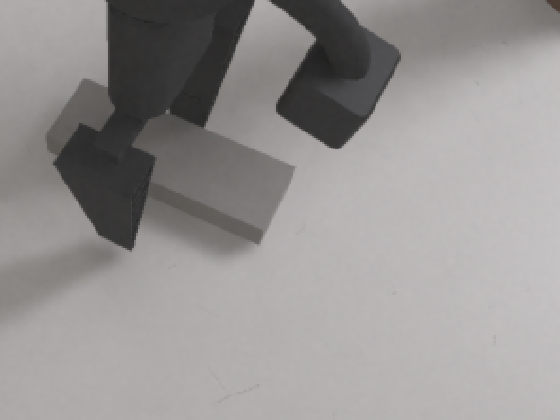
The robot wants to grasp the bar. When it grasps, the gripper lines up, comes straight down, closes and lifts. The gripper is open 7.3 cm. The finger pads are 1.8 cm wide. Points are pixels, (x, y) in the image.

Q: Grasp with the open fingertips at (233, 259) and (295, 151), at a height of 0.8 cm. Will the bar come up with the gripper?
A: Yes
